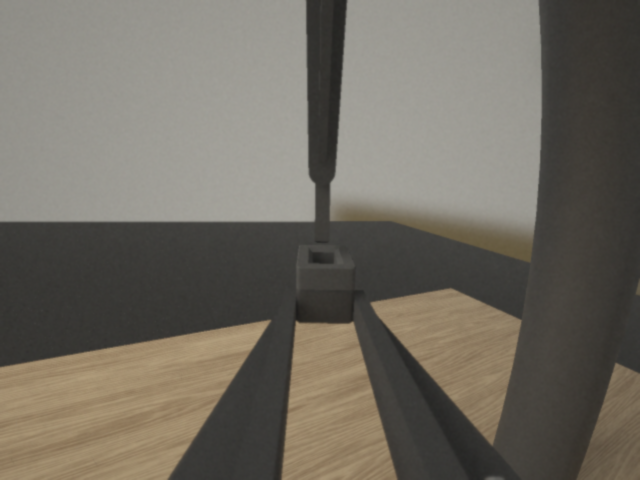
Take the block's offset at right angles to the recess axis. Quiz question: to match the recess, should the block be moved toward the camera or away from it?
Toward it
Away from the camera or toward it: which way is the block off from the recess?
away
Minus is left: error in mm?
-1.1 mm
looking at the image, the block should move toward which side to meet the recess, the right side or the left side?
the right side
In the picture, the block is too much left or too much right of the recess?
Too much left
